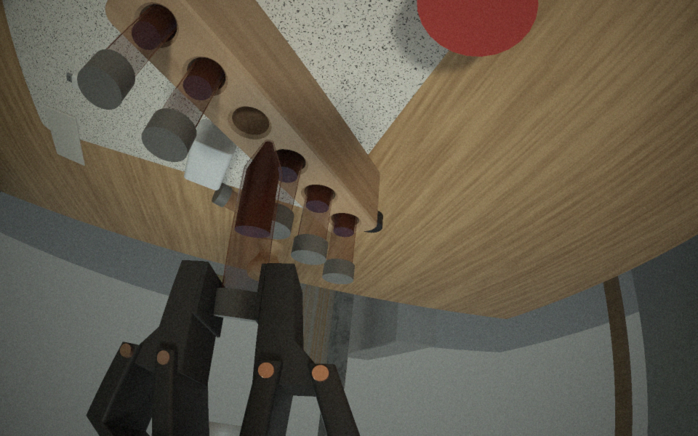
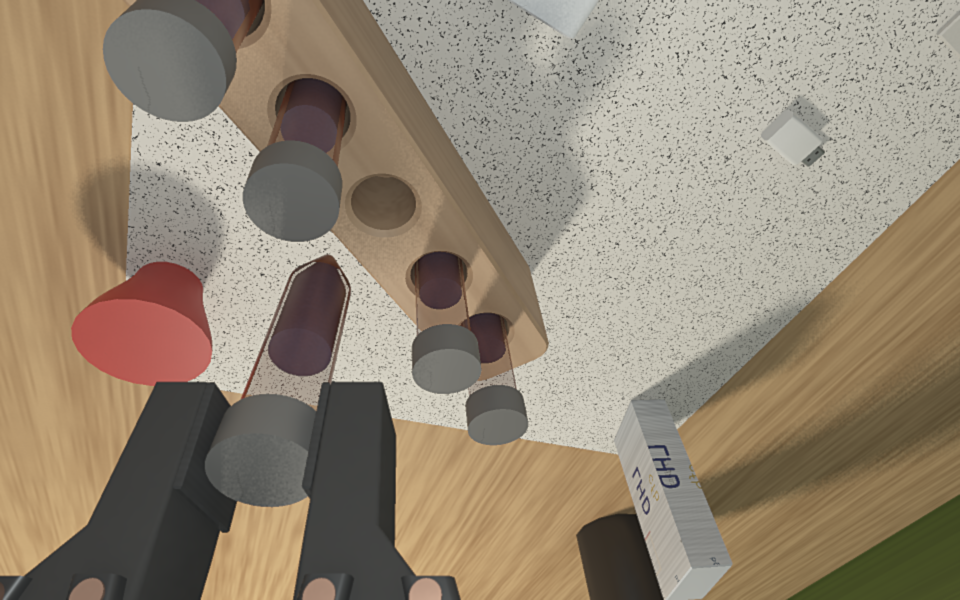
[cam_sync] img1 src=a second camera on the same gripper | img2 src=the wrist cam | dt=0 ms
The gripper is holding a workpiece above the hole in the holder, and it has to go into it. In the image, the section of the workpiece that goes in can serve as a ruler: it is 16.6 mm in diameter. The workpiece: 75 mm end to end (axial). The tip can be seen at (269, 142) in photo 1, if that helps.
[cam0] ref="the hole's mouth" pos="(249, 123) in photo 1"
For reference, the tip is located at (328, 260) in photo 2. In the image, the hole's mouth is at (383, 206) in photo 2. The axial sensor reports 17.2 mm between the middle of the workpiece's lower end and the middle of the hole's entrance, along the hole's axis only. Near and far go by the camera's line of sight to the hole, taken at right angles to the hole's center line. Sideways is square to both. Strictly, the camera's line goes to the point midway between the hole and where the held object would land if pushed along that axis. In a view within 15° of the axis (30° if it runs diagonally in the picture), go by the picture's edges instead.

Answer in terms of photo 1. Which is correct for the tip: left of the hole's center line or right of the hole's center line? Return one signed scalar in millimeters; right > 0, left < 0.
11.9

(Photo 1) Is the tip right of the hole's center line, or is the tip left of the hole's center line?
Right

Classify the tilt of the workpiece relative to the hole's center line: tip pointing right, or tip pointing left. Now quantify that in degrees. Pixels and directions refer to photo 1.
Left, 6 deg

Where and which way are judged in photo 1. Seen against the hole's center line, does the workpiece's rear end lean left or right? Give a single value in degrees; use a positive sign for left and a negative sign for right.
-6

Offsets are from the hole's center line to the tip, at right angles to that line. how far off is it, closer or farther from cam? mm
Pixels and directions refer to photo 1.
closer, 12.2 mm

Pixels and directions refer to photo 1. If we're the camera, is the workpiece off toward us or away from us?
toward us

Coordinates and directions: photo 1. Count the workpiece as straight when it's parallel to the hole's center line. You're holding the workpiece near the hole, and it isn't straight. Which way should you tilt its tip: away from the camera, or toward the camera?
away

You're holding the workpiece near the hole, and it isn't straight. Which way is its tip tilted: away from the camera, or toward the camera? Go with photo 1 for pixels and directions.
toward
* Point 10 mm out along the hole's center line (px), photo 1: (243, 137)
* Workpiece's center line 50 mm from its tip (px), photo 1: (248, 252)
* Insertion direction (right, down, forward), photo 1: [0.10, -0.86, 0.50]
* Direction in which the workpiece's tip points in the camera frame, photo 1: [0.06, -0.93, 0.37]
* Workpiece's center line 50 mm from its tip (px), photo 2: (292, 377)
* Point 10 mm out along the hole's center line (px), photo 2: (383, 226)
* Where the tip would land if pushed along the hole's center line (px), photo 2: (333, 225)
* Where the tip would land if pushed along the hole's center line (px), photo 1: (278, 115)

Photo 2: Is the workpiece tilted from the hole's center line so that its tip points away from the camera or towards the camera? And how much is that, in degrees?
Away, 8 deg

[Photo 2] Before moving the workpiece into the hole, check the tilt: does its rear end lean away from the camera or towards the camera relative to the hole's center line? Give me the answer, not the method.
Towards
